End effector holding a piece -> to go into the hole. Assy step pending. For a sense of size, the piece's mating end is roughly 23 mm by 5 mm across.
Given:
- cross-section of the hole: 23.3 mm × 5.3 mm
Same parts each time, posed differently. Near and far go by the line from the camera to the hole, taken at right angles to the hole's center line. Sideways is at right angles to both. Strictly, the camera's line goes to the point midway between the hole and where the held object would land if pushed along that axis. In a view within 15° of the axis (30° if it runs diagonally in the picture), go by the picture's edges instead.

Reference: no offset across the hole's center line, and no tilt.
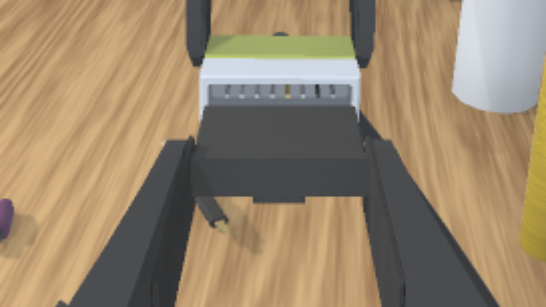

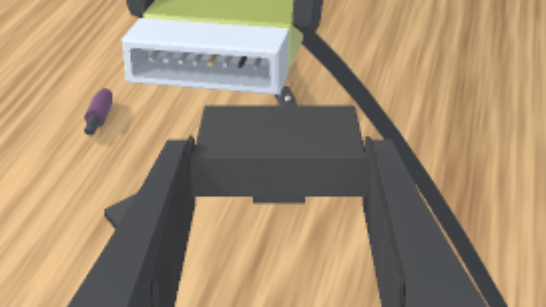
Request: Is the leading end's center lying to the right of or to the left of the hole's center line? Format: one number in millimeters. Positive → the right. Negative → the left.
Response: +14.9
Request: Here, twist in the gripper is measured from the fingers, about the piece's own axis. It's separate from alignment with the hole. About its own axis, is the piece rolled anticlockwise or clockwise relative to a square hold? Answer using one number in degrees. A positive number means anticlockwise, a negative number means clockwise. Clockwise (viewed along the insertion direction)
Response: 0.0

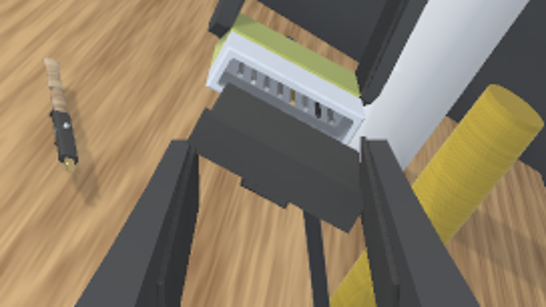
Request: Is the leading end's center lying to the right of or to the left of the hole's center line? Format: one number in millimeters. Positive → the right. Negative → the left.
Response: 0.0
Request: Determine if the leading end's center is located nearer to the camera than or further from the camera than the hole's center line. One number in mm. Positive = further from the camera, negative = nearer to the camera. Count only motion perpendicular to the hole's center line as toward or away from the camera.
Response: 0.0
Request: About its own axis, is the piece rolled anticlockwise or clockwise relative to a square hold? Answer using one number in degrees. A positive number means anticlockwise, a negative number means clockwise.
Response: -27.5

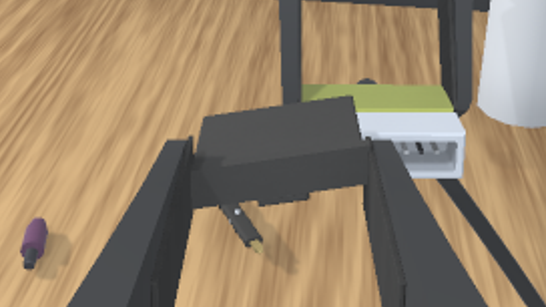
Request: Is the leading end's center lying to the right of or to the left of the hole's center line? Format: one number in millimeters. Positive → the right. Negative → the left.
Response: -15.3
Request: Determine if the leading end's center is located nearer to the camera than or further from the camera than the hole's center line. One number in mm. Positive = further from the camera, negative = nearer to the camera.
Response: -10.4
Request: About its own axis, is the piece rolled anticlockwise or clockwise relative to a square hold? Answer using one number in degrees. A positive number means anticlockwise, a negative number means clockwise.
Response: +9.2

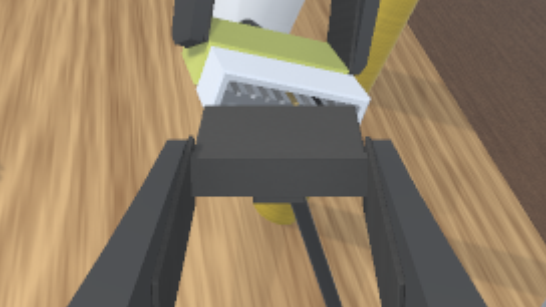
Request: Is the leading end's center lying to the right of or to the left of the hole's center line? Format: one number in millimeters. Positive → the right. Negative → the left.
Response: -2.5
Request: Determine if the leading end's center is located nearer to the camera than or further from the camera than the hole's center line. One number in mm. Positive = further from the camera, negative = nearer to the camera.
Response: -2.0
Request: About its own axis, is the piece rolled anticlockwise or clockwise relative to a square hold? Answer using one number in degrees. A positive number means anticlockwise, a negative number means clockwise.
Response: 0.0

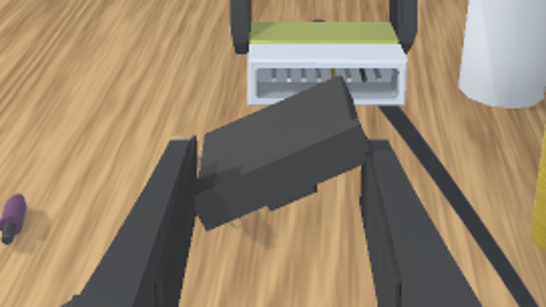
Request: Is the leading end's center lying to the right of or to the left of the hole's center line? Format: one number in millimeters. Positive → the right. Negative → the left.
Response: -8.1
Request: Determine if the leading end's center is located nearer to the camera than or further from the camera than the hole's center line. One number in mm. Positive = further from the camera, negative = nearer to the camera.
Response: +1.0
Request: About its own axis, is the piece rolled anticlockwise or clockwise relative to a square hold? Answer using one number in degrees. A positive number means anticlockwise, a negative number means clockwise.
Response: +25.2

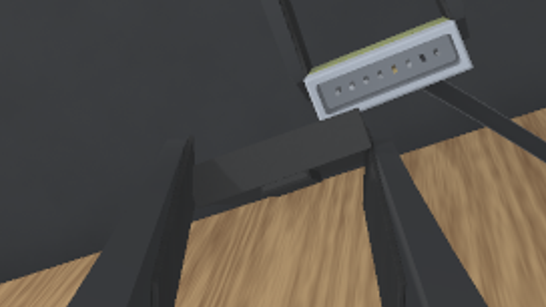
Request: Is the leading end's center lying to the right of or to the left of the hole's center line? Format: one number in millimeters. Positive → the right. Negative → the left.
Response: -13.1
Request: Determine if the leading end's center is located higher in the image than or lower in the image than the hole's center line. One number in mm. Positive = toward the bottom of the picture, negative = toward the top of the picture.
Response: +13.5
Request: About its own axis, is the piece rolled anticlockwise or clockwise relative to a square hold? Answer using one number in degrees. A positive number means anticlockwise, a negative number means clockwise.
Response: +18.3

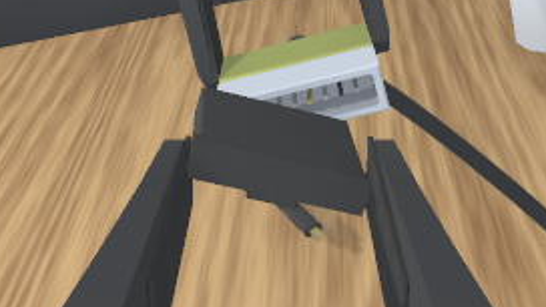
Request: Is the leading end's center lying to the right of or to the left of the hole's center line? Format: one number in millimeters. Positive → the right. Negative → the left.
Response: -4.8
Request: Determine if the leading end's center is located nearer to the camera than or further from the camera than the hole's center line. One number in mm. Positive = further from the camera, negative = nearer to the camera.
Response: +0.9
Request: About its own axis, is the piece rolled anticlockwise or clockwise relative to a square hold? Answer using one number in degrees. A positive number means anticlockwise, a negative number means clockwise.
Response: -15.9
